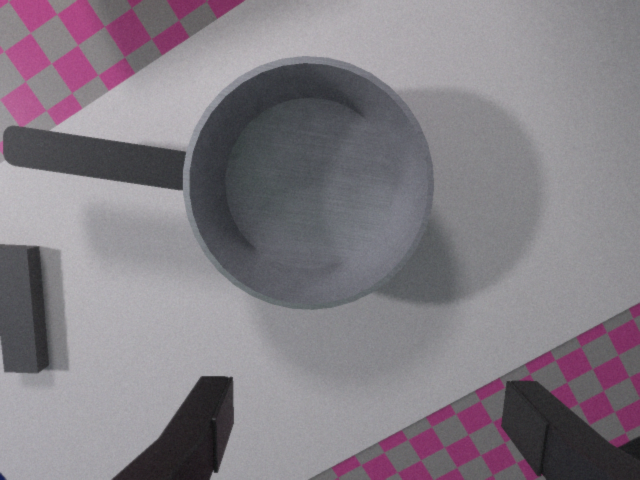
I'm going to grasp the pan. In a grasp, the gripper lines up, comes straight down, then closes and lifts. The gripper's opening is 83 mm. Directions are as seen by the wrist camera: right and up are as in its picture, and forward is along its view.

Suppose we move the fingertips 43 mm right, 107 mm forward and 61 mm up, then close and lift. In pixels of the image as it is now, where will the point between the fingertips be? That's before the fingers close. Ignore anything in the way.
[418, 220]

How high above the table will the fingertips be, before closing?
47 mm

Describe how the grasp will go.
It swings in the fingers, since they grip too far from its center of mass.

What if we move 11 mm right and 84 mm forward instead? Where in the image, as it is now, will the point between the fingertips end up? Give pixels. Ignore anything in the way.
[368, 333]

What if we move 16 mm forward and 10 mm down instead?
[363, 410]

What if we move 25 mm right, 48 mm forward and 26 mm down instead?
[411, 414]

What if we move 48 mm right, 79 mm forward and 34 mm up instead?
[443, 270]

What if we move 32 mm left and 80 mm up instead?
[264, 141]

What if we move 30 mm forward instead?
[359, 368]

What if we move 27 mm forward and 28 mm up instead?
[359, 296]
